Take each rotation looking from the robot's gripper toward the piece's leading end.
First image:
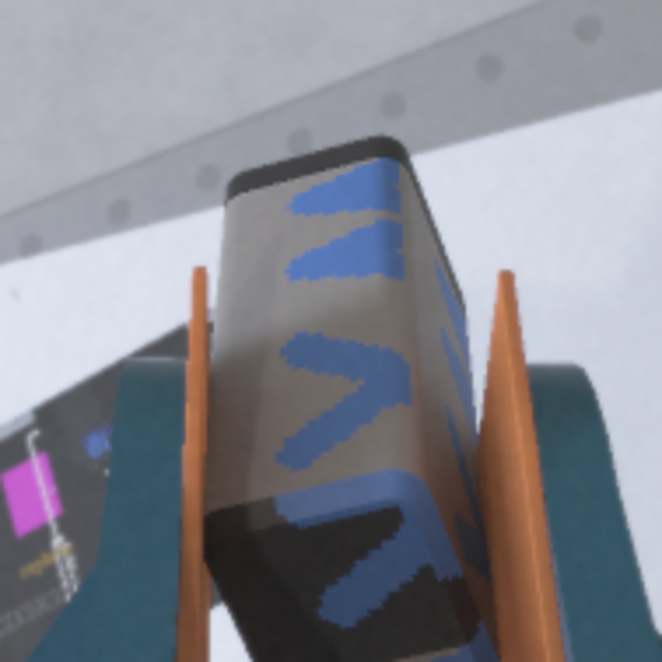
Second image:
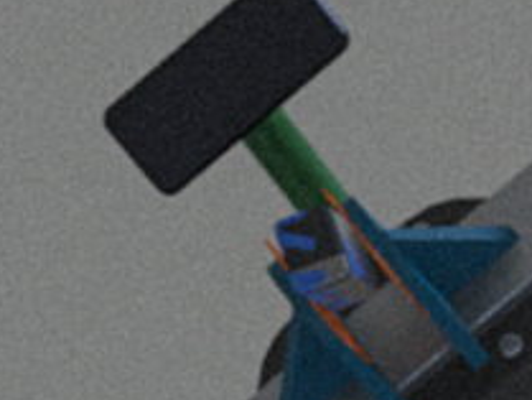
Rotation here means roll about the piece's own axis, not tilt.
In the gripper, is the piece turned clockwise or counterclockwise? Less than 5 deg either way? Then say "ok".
Counterclockwise
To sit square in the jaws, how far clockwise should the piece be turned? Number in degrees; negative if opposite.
19.8
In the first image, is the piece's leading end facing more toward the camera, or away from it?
Away
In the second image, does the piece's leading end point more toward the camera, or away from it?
Toward
